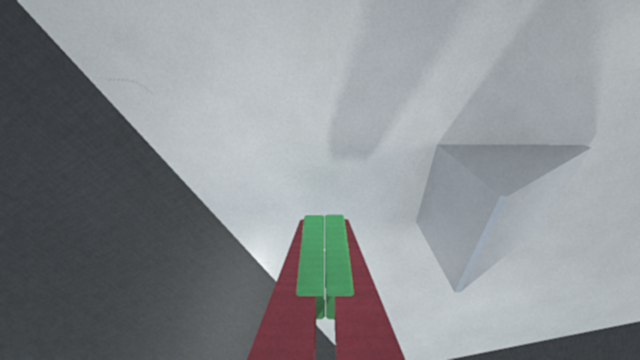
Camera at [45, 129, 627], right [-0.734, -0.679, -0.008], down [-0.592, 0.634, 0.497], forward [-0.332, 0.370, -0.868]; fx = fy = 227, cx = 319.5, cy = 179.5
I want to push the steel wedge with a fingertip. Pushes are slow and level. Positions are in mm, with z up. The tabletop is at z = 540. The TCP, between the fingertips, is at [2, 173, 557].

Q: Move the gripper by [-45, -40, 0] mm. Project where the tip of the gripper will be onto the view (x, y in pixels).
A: [473, 227]

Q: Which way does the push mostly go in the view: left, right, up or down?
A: right

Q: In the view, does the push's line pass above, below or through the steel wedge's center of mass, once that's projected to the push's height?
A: Below it

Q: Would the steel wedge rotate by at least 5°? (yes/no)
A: yes
